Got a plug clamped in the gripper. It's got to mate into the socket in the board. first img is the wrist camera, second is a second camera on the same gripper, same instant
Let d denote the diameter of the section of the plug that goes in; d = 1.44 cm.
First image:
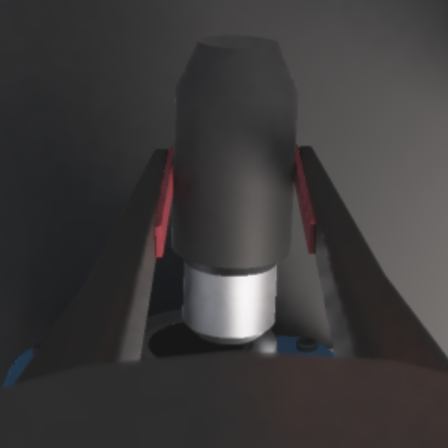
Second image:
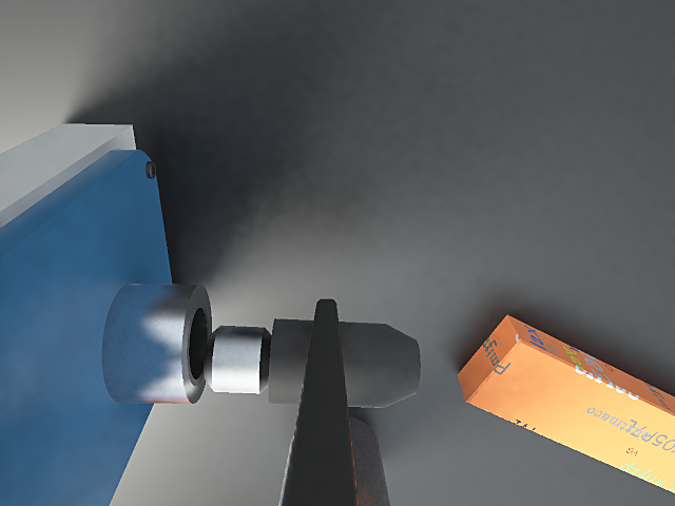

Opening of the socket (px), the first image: [196, 342]
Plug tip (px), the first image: [228, 330]
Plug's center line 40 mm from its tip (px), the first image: [237, 80]
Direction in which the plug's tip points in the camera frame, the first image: [-0.03, 0.98, 0.21]
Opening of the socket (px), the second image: [198, 343]
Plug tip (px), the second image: [208, 357]
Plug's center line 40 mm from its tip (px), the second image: [388, 365]
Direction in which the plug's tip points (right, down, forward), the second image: [-1.00, -0.05, -0.05]
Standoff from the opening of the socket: 1 mm
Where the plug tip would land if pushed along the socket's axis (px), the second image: [202, 357]
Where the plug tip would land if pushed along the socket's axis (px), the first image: [228, 337]

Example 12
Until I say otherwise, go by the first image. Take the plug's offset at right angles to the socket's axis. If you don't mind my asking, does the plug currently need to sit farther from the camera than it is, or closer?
closer

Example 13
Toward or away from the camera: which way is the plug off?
Away from the camera

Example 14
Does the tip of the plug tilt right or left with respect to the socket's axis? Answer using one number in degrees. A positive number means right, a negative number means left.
-3

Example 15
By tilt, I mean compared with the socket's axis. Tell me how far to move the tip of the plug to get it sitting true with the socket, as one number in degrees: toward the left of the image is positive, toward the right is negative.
-3°

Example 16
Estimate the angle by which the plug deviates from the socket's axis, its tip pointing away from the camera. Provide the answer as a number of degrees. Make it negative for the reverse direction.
-1

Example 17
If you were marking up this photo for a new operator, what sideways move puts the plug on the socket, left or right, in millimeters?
Left, 5 mm

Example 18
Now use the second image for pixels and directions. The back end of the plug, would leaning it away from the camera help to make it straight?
No

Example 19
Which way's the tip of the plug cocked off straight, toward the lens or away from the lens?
Toward

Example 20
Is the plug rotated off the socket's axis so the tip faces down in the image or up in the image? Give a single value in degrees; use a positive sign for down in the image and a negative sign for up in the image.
-2

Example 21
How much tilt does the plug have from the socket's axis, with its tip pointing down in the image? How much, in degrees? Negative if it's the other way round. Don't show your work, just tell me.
-2
